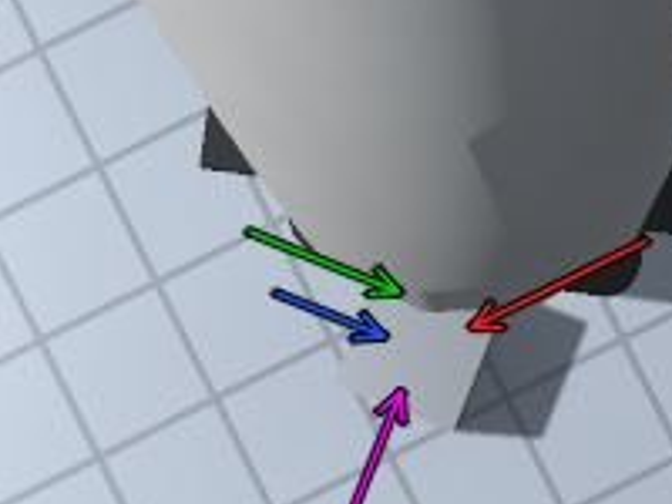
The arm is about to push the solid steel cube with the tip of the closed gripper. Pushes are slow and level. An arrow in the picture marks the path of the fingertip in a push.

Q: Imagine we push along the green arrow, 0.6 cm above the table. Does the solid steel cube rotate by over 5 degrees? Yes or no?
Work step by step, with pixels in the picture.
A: The push goes from (249, 231) to (397, 291).
In the picture, it goes mostly right.
The center of mass is at (419, 350).
The push's line passes above the center of mass.
Pushing right, above the center of mass, turns it clockwise.
Answer: Yes
